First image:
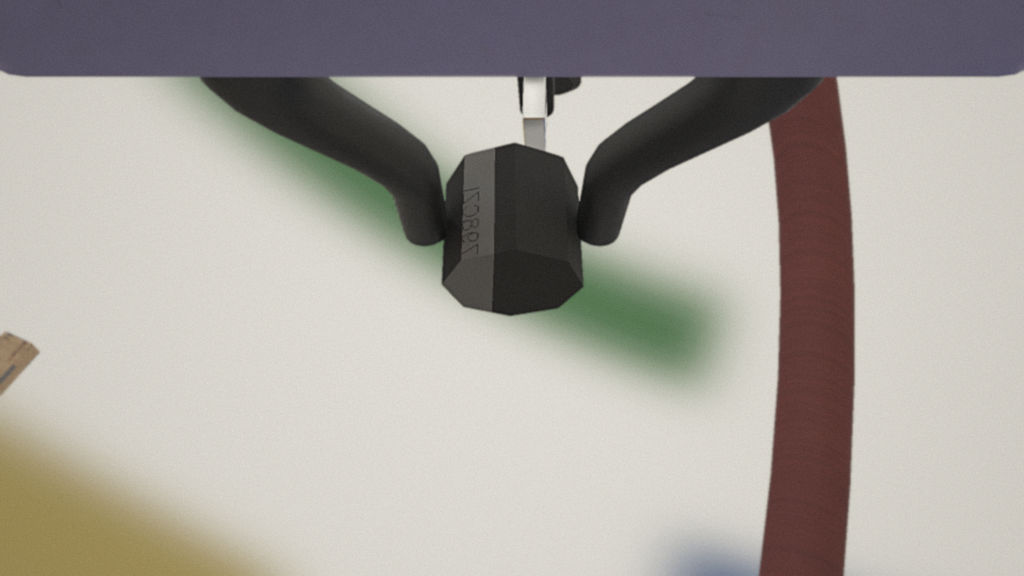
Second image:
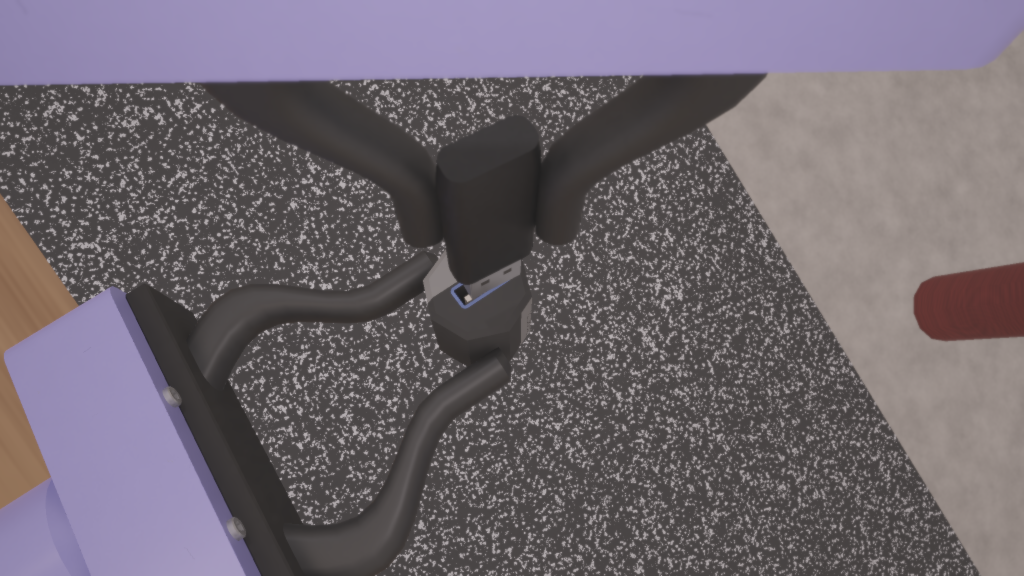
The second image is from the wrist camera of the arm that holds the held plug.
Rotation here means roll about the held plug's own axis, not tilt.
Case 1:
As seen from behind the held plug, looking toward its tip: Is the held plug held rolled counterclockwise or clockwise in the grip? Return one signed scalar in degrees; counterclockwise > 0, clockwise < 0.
27.6
